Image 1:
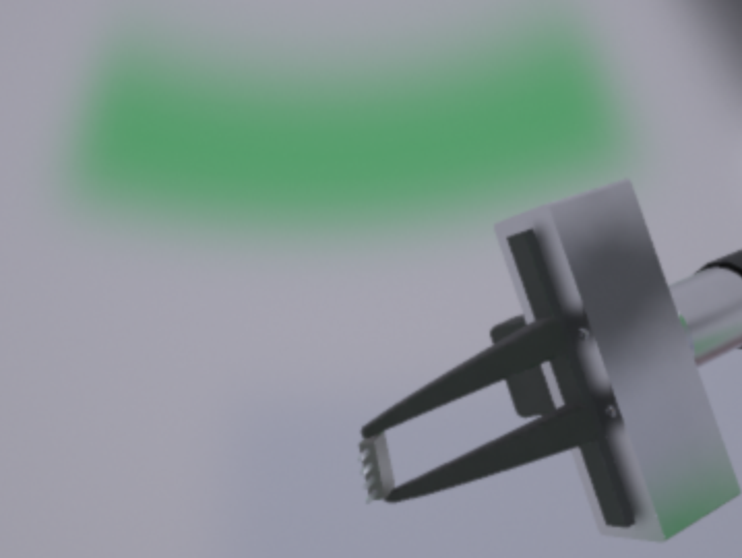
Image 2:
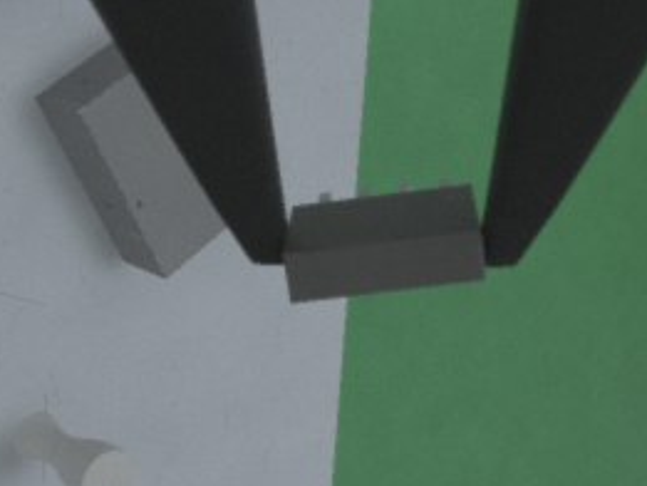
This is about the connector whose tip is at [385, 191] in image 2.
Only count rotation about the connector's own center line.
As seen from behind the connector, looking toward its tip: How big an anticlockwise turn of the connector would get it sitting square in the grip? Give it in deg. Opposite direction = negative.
-8
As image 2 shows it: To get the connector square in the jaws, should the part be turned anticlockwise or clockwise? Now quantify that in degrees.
clockwise, 8 degrees
